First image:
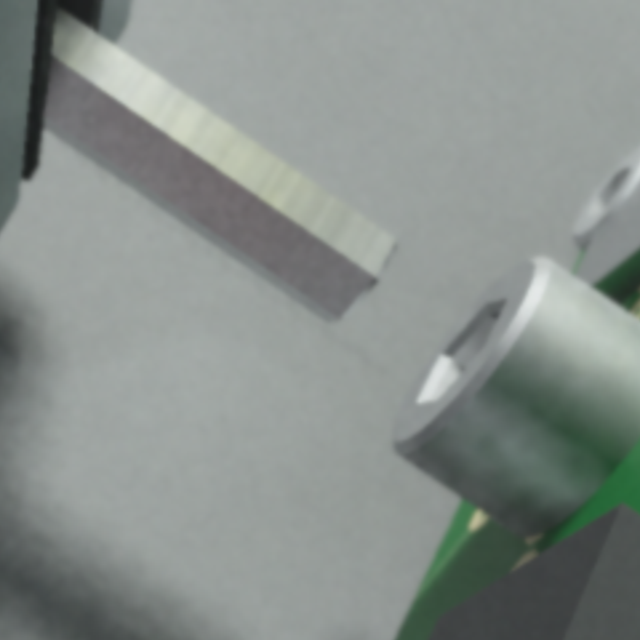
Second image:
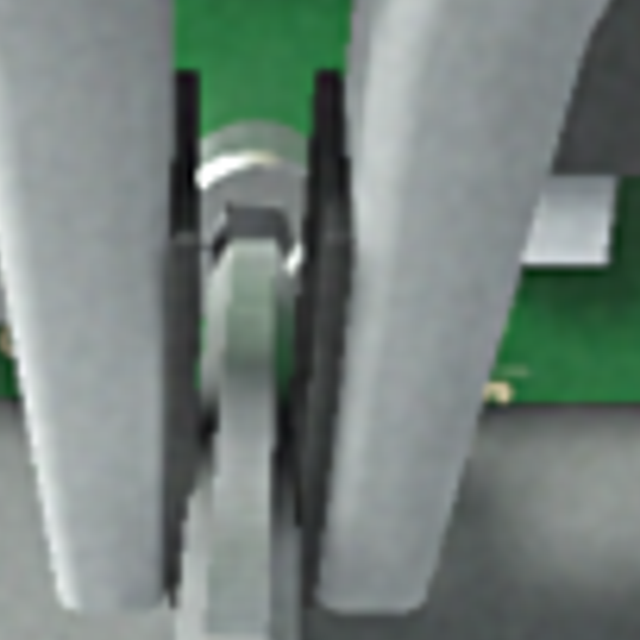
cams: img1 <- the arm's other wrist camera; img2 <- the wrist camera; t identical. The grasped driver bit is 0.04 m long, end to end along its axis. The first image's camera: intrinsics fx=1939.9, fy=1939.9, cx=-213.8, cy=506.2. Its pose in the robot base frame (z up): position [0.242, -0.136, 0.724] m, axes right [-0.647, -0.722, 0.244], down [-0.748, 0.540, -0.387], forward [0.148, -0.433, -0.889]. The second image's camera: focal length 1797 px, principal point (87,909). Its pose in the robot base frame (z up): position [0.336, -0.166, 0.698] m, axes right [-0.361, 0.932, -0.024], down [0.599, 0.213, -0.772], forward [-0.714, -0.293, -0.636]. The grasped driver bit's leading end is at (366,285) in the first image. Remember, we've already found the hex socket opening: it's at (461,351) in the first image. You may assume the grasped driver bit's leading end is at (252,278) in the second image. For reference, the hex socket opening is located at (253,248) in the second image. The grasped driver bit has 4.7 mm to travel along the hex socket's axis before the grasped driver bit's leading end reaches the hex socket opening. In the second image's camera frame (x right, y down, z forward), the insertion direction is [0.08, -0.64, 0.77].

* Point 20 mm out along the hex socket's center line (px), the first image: (55,76)
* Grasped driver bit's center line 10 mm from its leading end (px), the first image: (164,146)
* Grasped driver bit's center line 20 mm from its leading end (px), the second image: (244,440)
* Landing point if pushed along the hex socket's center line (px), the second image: (253,246)
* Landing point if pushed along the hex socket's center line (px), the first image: (462,350)
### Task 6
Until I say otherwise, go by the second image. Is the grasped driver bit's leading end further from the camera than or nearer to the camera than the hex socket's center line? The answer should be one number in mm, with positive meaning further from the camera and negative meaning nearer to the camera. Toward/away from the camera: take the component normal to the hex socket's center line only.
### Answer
0
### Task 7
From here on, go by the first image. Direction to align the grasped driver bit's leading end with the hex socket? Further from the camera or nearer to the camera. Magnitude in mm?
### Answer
0 mm
